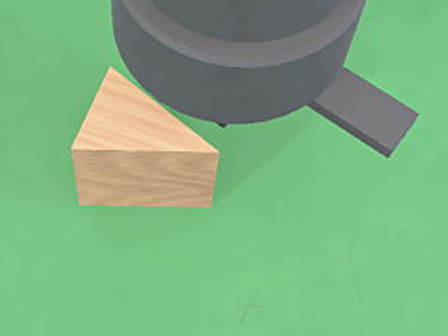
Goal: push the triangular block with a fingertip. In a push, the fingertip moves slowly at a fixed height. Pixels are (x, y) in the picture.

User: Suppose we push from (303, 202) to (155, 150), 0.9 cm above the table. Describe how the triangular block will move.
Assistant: It slides along with almost no turn.
